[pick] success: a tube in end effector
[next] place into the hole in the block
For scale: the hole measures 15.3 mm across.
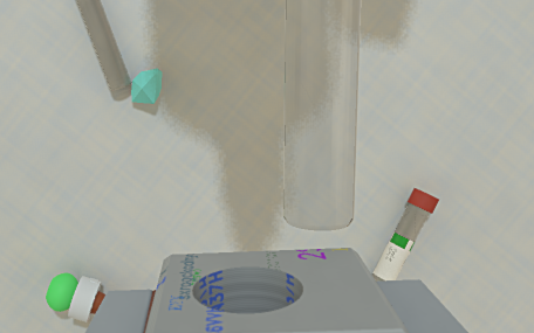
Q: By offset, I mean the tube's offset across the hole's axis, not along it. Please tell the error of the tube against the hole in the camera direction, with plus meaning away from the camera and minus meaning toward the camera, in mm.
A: +24.1 mm

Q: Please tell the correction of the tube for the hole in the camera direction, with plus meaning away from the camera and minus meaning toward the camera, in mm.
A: -24.1 mm

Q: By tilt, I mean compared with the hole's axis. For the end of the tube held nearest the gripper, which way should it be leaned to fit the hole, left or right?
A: left

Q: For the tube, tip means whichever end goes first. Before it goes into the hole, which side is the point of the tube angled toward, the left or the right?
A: It's angled toward the left.

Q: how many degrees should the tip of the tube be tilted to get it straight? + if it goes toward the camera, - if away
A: -2°

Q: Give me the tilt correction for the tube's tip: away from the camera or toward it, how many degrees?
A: Away from the camera, 2°

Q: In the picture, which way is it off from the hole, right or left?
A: right

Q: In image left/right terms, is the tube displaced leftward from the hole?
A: No
